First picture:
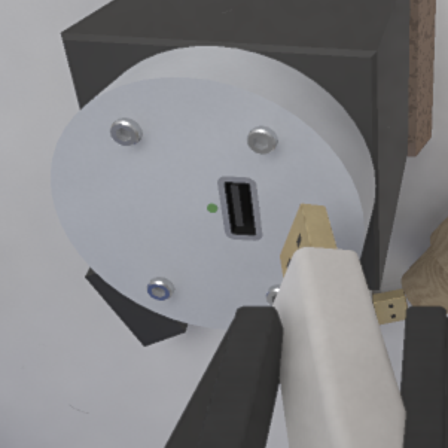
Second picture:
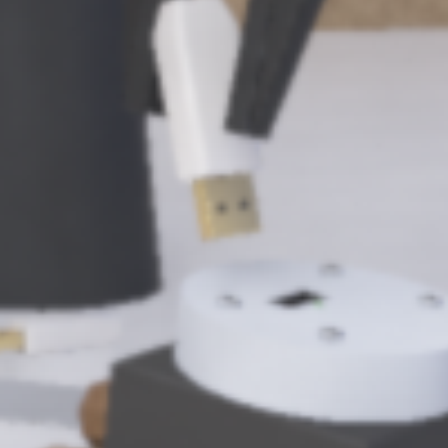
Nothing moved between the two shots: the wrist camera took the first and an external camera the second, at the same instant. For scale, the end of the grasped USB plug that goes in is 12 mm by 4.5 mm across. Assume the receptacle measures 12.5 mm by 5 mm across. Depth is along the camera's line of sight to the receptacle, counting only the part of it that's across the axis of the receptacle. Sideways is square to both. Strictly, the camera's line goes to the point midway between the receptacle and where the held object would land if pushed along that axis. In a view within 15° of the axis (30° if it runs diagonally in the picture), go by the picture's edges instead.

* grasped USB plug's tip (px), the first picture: (302, 230)
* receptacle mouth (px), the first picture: (240, 209)
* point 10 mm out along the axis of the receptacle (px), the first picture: (220, 244)
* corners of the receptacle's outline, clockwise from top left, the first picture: (223, 181), (250, 182), (256, 236), (231, 234)
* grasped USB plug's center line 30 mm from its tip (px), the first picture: (335, 380)
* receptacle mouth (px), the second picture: (297, 299)
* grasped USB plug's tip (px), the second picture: (232, 236)
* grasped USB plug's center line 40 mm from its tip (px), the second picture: (195, 31)
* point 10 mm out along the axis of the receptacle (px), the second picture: (303, 250)
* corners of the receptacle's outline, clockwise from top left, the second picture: (269, 301), (304, 290), (325, 297), (290, 308)
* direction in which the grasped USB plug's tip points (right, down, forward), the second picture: [0.17, 0.97, 0.18]
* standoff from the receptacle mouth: 0.0098 m
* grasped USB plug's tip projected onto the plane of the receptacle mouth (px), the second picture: (226, 284)
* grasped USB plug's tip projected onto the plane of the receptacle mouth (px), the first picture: (315, 196)
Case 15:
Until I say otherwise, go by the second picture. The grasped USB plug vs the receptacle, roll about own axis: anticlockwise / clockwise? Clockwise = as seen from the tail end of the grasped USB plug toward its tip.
clockwise
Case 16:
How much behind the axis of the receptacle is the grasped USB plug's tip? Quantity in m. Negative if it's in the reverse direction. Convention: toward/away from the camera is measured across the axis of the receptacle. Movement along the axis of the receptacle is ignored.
0.0045
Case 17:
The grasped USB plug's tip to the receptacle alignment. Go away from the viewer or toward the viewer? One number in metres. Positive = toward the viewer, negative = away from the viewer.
0.0045
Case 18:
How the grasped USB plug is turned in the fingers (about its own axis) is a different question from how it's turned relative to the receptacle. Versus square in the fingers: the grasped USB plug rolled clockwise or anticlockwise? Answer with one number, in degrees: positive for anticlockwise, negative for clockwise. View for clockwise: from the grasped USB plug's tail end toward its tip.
-25
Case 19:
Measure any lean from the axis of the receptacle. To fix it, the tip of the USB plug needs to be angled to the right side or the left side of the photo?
It needs to be angled to the left side.
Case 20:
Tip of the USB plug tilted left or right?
Right
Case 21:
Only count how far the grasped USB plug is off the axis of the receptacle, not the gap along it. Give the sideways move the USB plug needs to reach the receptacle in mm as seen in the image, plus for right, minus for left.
+14.4 mm
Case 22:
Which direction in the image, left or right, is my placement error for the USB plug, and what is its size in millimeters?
Left, 14.4 mm
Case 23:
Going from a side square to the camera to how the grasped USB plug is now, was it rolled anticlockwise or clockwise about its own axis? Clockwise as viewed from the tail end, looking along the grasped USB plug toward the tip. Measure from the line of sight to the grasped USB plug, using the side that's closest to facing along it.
anticlockwise
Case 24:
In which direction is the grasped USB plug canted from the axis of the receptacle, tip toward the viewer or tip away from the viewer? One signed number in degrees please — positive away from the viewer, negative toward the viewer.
-16
